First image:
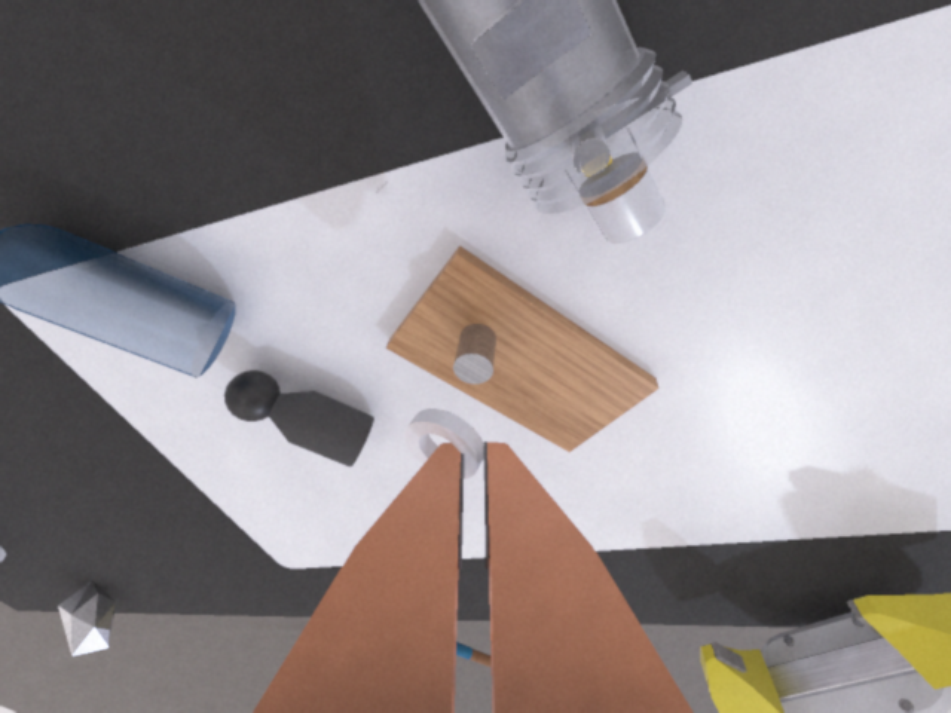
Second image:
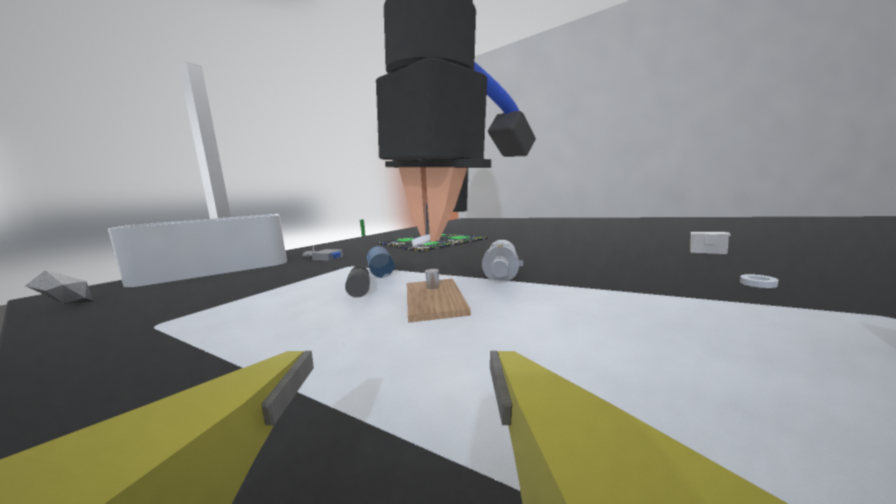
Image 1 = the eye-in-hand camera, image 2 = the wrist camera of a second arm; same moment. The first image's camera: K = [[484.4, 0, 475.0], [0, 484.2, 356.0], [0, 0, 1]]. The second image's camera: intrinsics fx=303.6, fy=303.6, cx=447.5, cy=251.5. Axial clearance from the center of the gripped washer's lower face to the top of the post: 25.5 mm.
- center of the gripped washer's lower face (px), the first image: (449, 437)
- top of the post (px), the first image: (473, 369)
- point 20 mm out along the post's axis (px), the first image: (465, 417)
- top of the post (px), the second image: (431, 270)
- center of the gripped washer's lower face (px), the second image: (425, 242)
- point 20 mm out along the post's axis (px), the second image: (430, 248)
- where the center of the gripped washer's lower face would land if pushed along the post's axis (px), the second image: (427, 270)
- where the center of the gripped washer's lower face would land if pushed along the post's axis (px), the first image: (460, 374)
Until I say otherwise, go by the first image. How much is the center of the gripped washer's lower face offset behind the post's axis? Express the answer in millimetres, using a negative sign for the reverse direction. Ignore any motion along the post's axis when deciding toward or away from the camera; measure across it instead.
3.0
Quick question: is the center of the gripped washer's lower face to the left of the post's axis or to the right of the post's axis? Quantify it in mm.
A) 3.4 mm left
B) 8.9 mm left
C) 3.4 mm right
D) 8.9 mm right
A
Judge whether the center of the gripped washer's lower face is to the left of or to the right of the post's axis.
left
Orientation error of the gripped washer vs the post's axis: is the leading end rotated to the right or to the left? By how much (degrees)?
18 deg right
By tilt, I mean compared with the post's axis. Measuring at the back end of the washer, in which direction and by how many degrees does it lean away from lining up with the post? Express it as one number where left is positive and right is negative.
+18°
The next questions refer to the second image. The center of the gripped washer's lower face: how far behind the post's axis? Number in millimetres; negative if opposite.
1.5
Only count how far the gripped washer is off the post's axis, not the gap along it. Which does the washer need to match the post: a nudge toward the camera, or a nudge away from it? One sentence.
It needs a nudge toward the camera.
